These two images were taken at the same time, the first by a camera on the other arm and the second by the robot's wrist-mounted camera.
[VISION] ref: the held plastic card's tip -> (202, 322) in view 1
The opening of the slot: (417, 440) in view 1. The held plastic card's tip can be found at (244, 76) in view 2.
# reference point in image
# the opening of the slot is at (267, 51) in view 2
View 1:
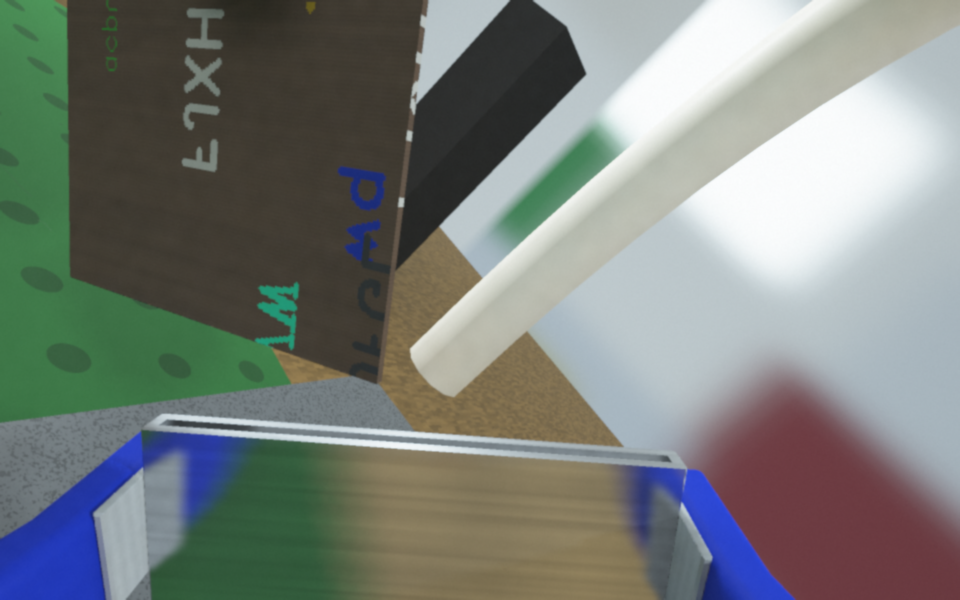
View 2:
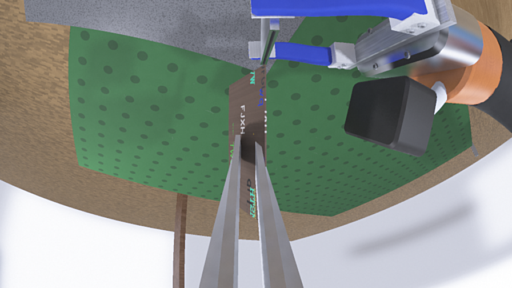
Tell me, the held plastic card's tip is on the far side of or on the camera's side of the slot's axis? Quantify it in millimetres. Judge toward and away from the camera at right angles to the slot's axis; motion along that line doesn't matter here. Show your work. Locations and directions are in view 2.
View 2: tip at (244, 76), slot at (267, 51)
View 1: tip at (202, 322), slot at (417, 440)
Let g be the gap along the axis, d the offset away from view 2's camera, and s the offset to the right in view 2
s ≈ -12.9 mm
In view 2 it looks 16.1 mm out along the axis: 0.95 g + 0.31 d + 0.02 s = 16.1
In view 1 it looks -27.7 mm across the axis (right is positive): -1.0 d - 0.06 s = -27.7
Solving: g = 7.9 mm, d = 28.5 mm
So: far side, 28.5 mm
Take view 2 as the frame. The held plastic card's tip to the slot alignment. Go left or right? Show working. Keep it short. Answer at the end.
Tip at (244, 76), slot at (267, 51)
Gap along the axis ≈ 7.9 mm
Pushed straight in, it lands at (244, 64)
Its miss has a component of 22.5 px left
Scale that way ≈ 1.74 px/mm
Offset = 22.5 / 1.74 = 12.9 mm
So: right
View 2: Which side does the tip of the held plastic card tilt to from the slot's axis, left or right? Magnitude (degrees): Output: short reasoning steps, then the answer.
Tip at (244, 76)
50 mm back along its center line: (244, 155)
If it were straight, that would be at (243, 154)
The difference has a component of 1.1 px right
At about 1.58 px/mm, that's 1.1 / 1.58 = 0.7 mm
Its rear end leans asin(0.7 / 50) = 1° that way, so its tip points left
So: left, 1°
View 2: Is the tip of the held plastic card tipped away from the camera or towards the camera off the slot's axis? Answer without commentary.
away
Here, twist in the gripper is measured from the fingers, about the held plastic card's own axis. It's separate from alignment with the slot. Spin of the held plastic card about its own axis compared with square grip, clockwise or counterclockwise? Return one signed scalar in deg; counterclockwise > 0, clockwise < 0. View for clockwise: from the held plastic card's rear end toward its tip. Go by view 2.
-24
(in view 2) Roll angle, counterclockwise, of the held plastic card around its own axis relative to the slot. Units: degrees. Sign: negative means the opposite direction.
-24
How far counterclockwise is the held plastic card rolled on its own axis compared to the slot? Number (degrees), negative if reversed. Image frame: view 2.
-24
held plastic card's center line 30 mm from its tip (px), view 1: (213, 71)
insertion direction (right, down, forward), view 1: [-0.08, 0.98, 0.20]
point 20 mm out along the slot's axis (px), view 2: (267, 89)
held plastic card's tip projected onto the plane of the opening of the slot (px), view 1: (204, 381)
